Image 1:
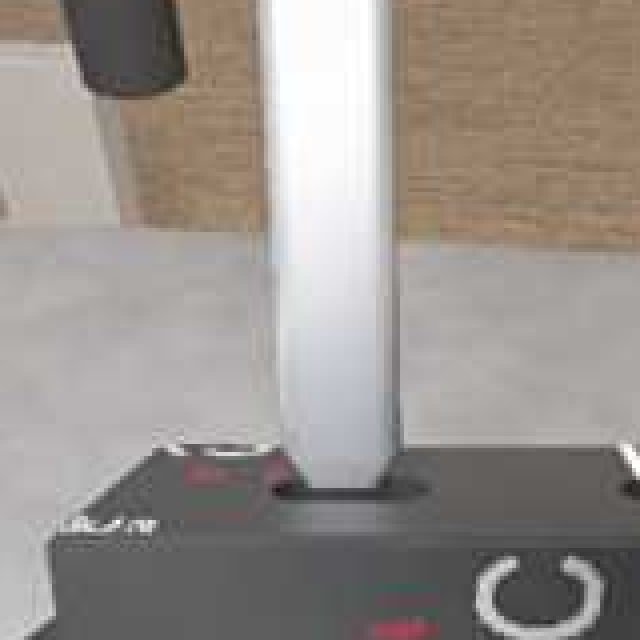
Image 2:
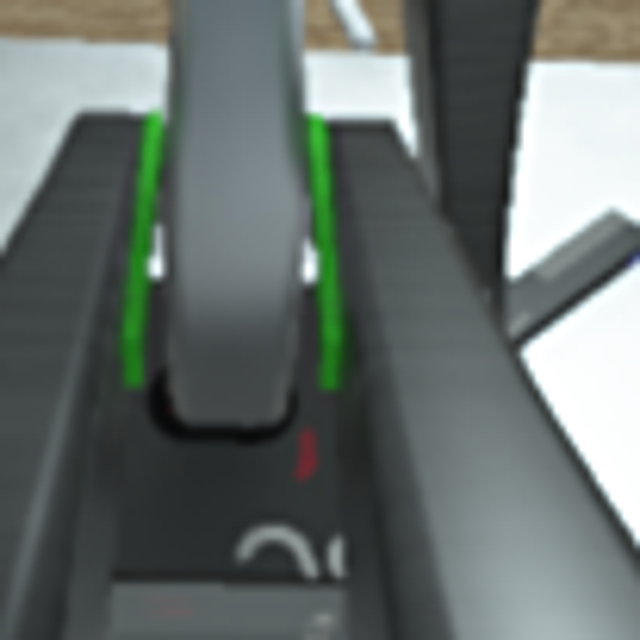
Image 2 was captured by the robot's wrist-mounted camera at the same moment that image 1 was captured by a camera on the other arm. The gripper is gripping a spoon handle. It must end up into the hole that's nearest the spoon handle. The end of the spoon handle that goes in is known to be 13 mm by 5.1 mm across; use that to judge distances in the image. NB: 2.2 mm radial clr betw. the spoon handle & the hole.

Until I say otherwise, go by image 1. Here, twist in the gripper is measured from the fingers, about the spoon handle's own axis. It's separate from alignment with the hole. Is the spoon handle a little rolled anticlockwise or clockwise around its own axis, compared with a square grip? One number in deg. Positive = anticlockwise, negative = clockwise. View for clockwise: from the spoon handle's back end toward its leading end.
0
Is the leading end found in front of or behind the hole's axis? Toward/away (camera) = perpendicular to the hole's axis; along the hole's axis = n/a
behind
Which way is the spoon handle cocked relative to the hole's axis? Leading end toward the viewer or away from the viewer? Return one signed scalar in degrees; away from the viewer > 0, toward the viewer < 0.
0
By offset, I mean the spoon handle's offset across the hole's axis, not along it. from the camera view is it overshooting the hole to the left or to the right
to the left
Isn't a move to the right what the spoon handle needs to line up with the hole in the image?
Yes
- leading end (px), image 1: [343, 484]
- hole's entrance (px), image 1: [351, 489]
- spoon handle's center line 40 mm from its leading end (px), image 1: [329, 90]
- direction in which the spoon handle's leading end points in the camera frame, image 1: [0.00, 0.95, 0.33]
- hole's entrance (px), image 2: [222, 401]
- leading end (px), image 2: [230, 411]
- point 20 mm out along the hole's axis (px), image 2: [222, 342]
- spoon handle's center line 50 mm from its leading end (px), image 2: [233, 238]
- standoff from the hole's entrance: 0.2 mm
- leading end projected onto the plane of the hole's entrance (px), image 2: [230, 411]
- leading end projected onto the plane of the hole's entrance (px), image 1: [343, 485]
